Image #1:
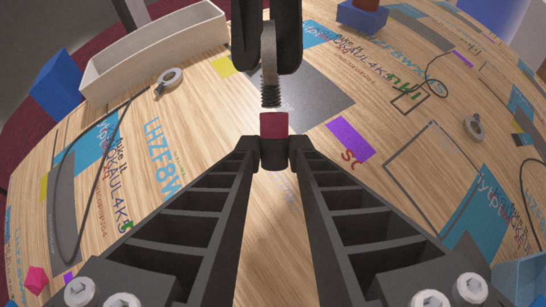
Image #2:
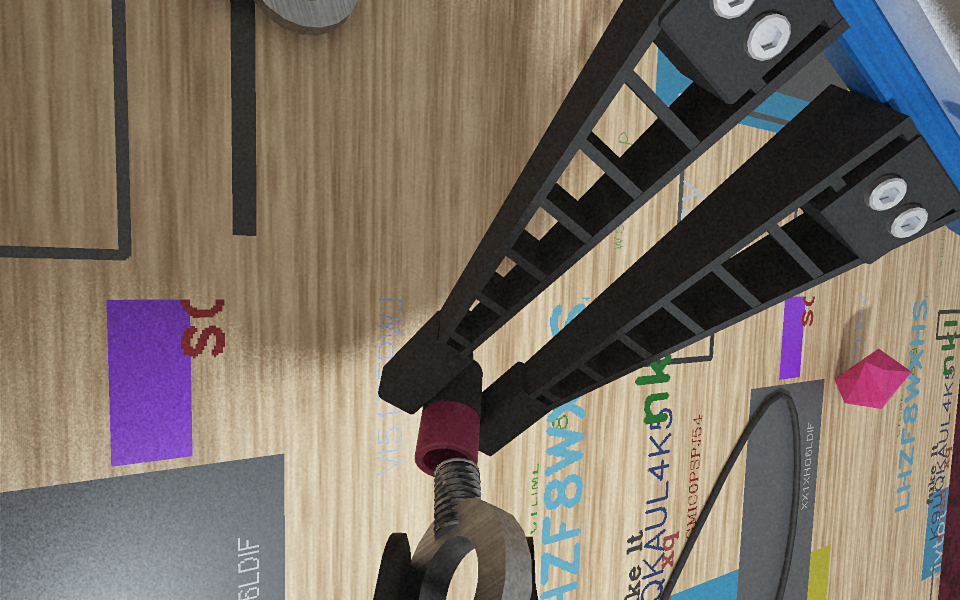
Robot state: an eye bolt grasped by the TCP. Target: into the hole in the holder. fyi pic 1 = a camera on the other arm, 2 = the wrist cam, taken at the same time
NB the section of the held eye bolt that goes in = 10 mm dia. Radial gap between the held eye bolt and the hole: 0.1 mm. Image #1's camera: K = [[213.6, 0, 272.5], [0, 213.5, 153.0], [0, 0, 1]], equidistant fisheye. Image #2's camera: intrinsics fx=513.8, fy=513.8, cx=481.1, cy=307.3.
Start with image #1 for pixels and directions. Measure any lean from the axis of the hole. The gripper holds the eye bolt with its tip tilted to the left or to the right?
The tip is tilted to the right.
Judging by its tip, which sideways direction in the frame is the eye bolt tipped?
Right
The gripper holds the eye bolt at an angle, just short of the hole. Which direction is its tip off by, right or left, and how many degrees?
Right, 2 degrees
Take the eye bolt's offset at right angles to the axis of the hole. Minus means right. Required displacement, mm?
-1.2 mm
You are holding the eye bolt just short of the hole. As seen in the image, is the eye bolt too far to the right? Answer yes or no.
No
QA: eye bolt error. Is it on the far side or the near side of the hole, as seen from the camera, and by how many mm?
Near side, 3.0 mm
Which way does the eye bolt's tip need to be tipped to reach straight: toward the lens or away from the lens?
Toward the lens, by 8°.
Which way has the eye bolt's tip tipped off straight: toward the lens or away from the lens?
Away from the lens, by 8°.
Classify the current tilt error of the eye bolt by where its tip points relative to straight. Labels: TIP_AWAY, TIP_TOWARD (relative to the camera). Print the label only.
TIP_AWAY
